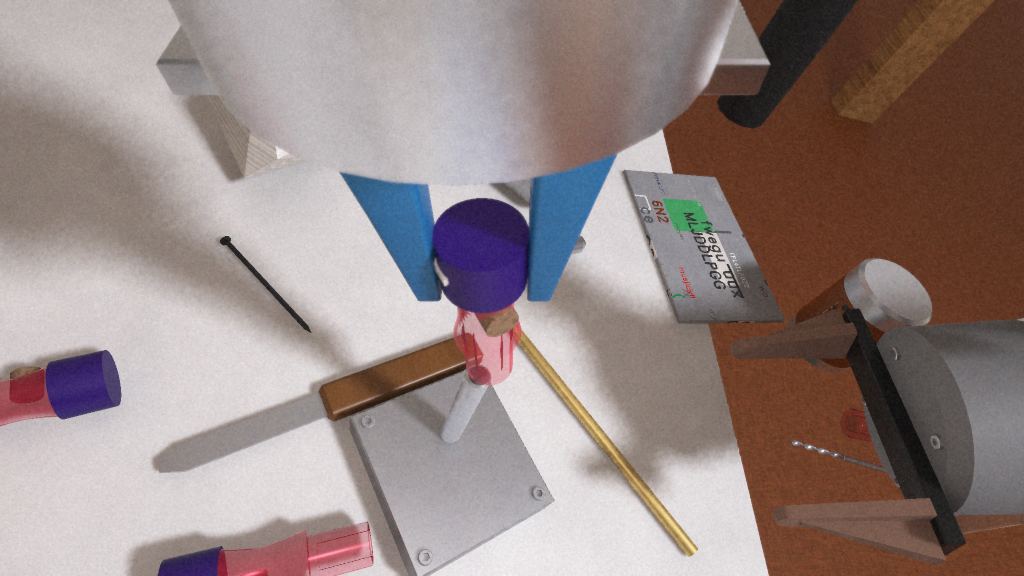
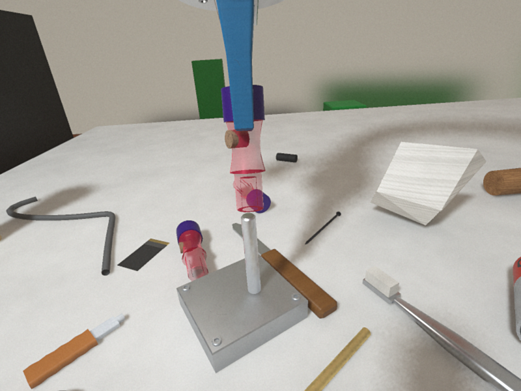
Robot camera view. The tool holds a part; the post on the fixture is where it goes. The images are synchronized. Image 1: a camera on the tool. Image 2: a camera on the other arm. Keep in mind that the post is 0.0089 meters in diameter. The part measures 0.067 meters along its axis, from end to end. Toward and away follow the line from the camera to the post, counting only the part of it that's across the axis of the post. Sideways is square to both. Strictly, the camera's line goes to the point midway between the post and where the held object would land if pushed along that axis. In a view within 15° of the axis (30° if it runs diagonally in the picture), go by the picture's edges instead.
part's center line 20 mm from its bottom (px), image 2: x=247, y=174
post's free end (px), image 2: x=248, y=215
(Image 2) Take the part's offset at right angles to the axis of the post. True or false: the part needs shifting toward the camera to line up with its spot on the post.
False
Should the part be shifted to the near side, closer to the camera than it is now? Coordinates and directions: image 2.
No
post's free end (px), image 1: x=479, y=375
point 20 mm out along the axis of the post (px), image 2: x=245, y=185
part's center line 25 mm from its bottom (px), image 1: x=486, y=325
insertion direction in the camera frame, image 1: [-0.25, 0.55, 0.79]
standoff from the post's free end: 5.7 mm
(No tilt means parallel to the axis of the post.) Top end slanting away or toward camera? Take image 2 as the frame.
away
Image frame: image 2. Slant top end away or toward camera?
toward
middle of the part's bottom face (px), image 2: x=250, y=209
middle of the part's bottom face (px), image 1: x=489, y=364
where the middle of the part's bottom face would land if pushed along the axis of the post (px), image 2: x=250, y=217
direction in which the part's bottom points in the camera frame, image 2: [0.06, 0.98, 0.20]
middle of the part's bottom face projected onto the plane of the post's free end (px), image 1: x=485, y=371
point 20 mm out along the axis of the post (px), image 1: x=492, y=348
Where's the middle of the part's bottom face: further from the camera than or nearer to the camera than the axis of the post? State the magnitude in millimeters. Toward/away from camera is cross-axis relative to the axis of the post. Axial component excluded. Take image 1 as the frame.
further, 2.4 mm
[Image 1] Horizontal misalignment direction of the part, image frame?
right
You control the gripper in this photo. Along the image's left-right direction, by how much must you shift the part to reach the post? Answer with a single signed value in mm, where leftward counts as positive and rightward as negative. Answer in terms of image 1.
+1.5 mm
